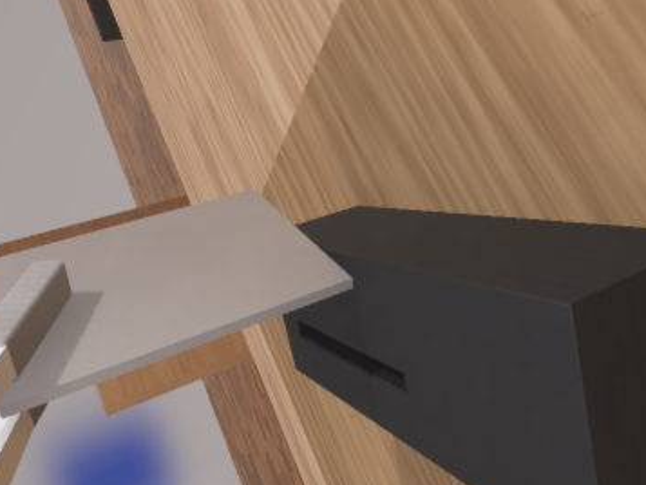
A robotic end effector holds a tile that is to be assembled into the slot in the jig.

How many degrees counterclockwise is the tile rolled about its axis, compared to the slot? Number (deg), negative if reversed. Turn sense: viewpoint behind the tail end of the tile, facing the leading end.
-22
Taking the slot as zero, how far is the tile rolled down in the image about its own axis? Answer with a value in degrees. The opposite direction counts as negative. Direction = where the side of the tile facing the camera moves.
22
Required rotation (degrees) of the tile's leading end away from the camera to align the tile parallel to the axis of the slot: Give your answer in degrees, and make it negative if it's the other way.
0
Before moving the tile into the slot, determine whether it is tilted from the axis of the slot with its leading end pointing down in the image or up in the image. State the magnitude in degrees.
0 degrees
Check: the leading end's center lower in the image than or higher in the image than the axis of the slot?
higher
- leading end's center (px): (297, 231)
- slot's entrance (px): (342, 351)
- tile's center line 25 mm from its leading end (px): (212, 258)
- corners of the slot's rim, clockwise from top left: (294, 320), (402, 374), (407, 394), (298, 334)
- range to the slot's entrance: 16.9 cm
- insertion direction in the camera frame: [0.86, -0.28, 0.42]
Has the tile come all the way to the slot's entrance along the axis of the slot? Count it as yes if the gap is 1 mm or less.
yes
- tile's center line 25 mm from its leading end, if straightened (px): (212, 258)
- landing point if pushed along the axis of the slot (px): (297, 231)
